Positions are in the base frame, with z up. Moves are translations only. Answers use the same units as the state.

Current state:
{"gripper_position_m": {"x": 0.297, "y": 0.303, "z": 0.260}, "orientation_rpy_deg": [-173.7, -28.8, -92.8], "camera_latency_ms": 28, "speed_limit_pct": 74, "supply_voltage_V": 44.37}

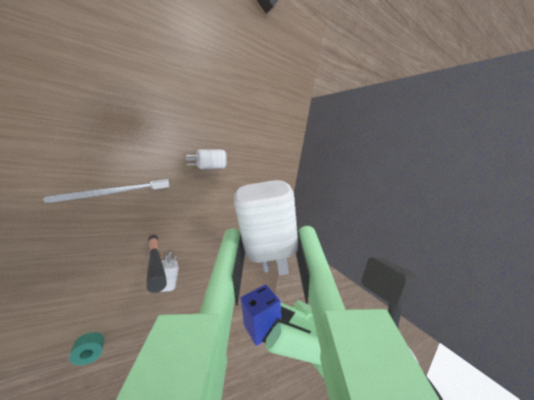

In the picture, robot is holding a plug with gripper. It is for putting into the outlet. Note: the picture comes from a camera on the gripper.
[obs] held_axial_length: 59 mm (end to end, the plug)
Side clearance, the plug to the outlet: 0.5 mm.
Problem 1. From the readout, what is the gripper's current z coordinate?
0.260 m
